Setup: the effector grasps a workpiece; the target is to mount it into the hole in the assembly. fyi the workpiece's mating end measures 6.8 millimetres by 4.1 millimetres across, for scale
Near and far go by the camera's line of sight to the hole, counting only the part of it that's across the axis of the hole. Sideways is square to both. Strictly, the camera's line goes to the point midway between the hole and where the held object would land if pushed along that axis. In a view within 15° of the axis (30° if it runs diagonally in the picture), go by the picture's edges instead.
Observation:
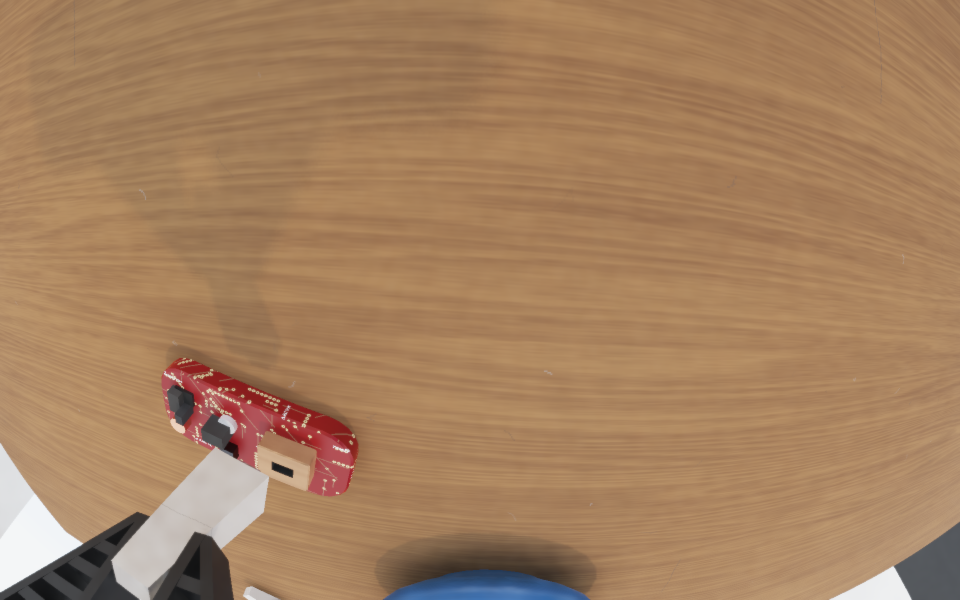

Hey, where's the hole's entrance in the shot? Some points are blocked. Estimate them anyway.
[282, 469]
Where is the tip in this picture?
[249, 470]
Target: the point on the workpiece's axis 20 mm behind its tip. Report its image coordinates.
[209, 508]
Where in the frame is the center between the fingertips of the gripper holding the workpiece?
[180, 536]
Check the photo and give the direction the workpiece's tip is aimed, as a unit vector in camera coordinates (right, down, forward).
[0.01, -0.09, 1.00]
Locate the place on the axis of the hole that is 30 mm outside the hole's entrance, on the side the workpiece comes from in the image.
[243, 550]
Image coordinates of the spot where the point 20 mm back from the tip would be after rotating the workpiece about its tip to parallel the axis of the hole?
[217, 528]
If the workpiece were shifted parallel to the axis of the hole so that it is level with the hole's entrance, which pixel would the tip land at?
[266, 441]
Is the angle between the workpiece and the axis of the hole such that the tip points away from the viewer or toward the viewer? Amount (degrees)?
17° away
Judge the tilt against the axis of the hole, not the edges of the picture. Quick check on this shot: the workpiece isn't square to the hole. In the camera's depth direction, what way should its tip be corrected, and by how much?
Toward the camera, 17°
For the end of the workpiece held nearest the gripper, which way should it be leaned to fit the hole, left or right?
right
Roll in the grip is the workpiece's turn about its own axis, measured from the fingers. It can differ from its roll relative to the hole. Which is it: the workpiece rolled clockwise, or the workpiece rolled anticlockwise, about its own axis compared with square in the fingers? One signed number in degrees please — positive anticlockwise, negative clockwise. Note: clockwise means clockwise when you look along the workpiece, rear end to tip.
-20
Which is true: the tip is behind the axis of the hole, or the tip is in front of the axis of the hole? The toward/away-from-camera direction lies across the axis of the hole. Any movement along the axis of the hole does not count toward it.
In front
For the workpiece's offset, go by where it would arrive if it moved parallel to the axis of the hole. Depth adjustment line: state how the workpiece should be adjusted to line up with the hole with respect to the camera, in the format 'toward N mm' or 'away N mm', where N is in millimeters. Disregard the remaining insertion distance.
away 9.0 mm
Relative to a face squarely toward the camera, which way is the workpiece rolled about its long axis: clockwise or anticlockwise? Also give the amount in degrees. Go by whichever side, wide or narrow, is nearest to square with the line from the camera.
28° anticlockwise
